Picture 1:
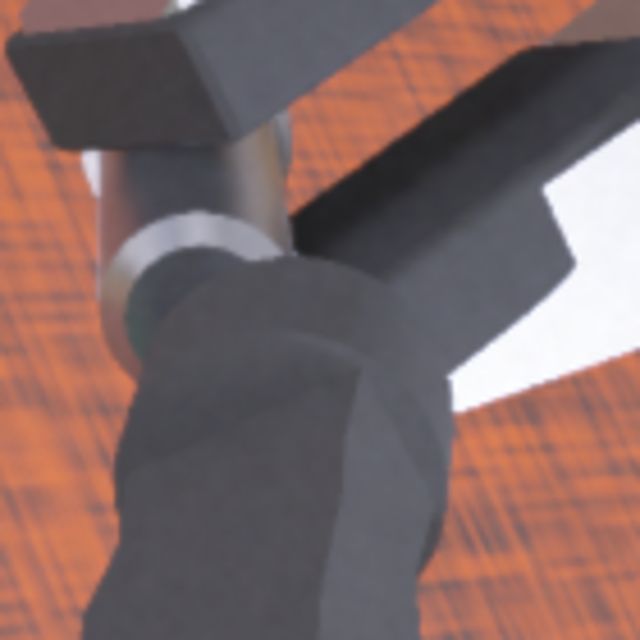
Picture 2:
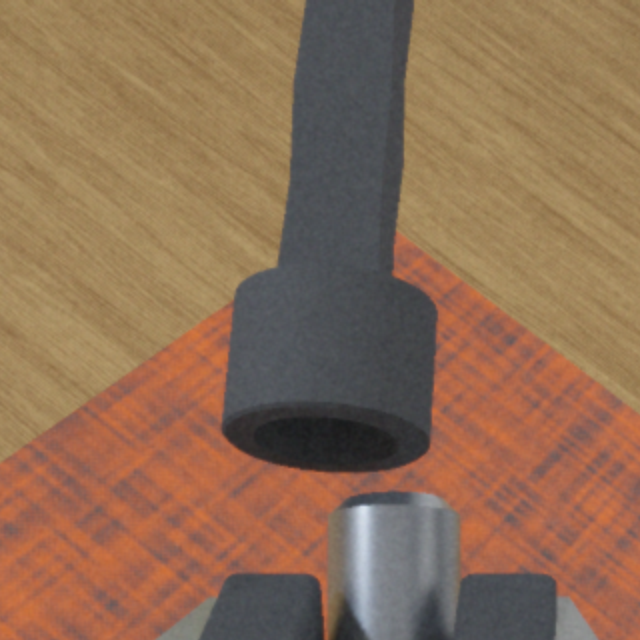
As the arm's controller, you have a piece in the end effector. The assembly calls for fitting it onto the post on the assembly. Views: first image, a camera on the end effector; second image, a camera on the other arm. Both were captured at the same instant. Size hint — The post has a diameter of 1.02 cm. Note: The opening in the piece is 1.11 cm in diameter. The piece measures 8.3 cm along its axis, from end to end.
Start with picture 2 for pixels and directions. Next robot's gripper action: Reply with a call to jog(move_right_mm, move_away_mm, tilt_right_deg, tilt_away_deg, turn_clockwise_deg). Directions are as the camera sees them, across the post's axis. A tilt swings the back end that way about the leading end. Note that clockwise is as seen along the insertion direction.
jog(5.2, 2.1, -4, -6, 0)
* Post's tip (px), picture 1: (201, 318)
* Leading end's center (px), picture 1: (297, 406)
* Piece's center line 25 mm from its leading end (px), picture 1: (257, 608)
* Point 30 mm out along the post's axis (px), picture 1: (219, 549)
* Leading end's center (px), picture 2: (326, 442)
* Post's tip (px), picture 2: (394, 501)
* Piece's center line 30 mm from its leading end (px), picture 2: (353, 96)
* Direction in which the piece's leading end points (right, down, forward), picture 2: [-0.03, 0.96, -0.30]
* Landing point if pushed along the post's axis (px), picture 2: (326, 495)
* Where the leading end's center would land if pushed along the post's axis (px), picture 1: (293, 377)
